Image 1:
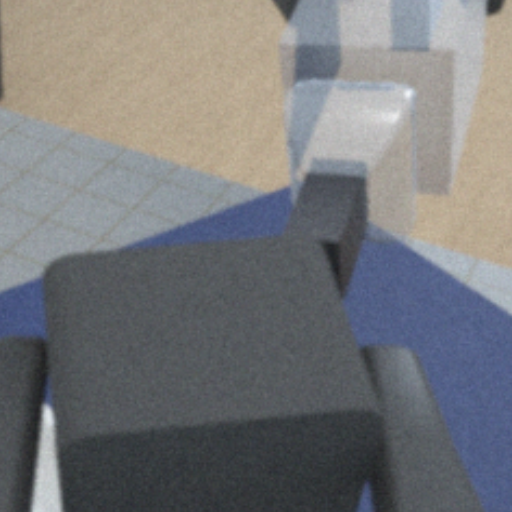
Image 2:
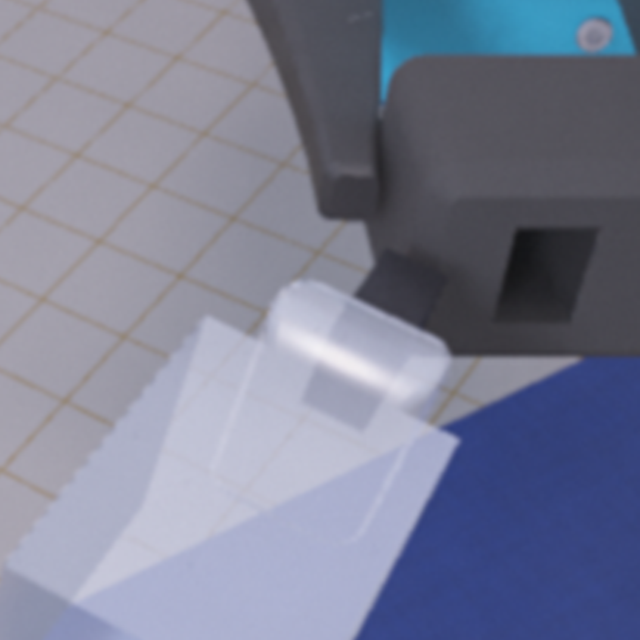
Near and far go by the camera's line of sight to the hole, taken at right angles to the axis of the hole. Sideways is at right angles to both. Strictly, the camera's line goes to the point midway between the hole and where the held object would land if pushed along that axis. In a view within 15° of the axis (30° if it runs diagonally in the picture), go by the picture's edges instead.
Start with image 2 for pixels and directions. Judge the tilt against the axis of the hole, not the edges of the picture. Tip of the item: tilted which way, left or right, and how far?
25° to the right
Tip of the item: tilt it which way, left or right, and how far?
25° to the left
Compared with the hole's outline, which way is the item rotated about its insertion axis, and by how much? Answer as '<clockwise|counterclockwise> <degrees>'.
clockwise 11
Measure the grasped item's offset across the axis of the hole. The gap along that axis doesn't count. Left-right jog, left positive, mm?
-13.0 mm
